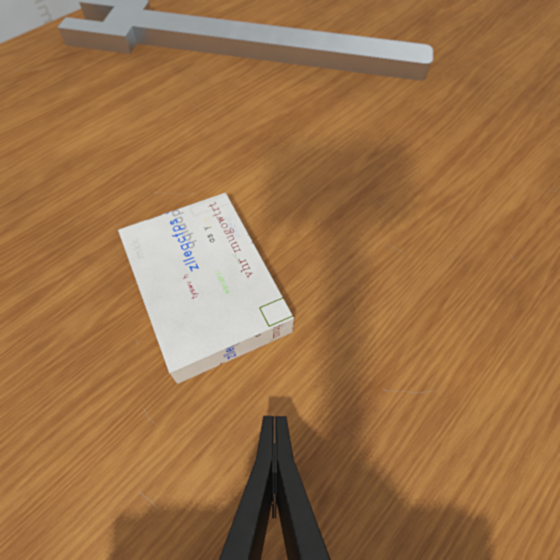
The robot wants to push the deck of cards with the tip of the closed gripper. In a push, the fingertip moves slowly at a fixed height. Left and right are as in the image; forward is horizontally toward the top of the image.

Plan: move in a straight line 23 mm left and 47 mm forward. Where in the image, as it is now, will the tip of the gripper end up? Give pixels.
(227, 334)

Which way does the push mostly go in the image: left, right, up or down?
up

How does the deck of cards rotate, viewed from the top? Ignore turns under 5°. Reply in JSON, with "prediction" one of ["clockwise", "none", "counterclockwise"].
{"prediction": "none"}

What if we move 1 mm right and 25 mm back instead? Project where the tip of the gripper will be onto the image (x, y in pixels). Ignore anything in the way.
(277, 503)
